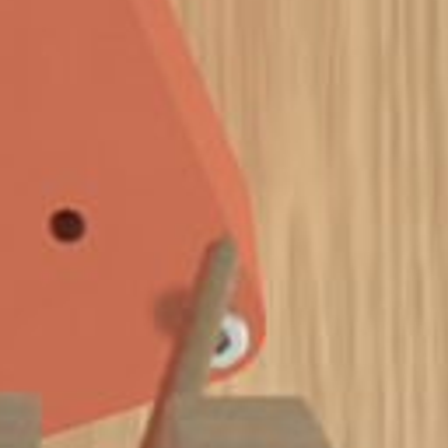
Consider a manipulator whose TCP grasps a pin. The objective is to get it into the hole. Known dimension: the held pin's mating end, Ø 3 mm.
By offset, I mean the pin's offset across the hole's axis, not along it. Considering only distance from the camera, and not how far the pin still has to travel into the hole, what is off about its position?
It is too close to the camera
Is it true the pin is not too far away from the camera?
Yes
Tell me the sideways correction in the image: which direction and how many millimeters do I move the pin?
Left, 14.5 mm
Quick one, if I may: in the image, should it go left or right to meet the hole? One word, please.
left
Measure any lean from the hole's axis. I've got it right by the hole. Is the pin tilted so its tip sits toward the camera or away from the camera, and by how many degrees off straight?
Tip away from the camera, 1.6°
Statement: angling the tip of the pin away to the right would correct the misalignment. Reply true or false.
false
